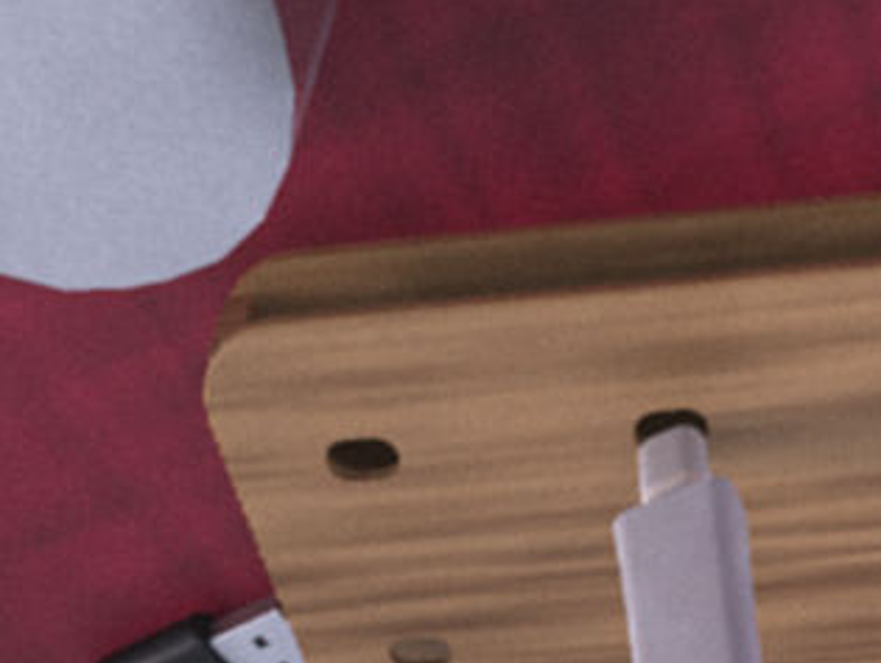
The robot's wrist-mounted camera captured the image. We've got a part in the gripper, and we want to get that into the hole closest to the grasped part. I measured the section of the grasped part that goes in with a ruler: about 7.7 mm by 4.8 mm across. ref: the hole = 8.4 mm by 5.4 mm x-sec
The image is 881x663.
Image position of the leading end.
[671, 449]
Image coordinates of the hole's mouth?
[671, 431]
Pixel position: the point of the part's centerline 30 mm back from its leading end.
[692, 619]
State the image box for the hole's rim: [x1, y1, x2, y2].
[633, 408, 708, 454]
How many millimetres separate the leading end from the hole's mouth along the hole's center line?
1 mm
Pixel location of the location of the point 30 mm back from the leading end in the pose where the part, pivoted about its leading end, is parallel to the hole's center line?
[680, 628]
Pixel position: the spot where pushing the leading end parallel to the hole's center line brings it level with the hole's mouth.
[670, 442]
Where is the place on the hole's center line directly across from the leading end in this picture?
[671, 438]
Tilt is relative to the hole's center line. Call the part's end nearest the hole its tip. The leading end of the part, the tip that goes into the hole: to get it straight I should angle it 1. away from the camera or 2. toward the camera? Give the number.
2
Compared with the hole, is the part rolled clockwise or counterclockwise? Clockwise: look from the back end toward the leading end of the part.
Counterclockwise
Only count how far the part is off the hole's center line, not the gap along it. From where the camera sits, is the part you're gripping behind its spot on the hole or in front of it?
Behind
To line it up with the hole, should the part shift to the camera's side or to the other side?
the camera's side
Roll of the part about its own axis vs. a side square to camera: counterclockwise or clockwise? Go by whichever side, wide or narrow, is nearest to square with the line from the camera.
Counterclockwise
